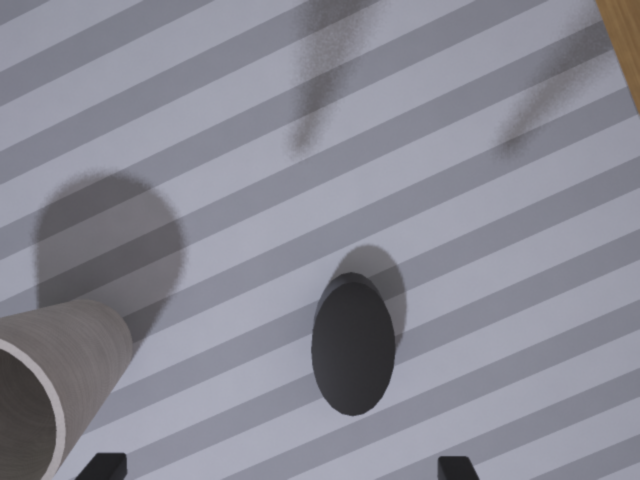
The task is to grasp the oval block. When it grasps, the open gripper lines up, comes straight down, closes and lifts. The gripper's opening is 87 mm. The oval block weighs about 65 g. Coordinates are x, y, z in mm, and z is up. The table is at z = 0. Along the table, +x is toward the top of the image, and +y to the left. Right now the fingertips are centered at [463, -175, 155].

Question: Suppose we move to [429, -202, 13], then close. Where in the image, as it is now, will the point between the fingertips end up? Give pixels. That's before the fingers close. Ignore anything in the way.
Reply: [353, 382]

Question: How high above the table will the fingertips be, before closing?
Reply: 13 mm

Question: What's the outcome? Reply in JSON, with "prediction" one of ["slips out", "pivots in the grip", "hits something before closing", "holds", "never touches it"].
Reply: {"prediction": "holds"}
